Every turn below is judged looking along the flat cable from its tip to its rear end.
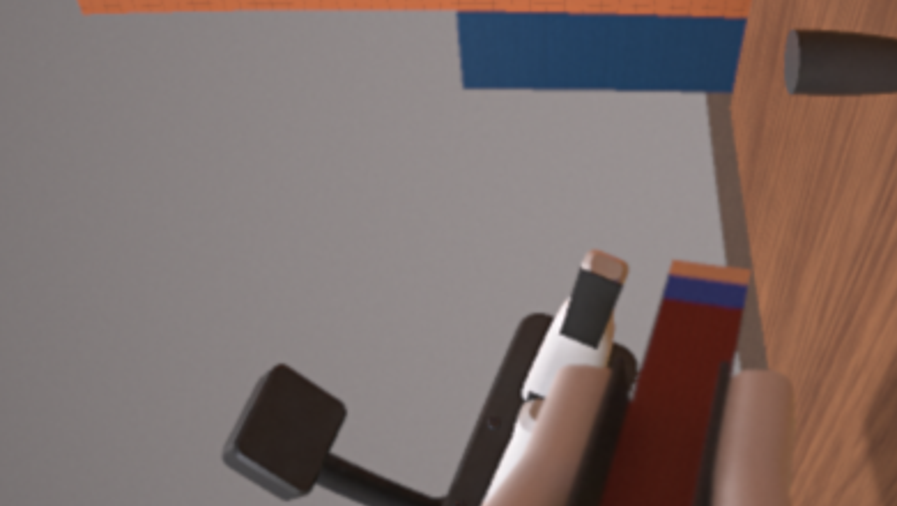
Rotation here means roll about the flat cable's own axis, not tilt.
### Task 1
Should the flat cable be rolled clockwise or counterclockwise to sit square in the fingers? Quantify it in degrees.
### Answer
clockwise, 8.4°
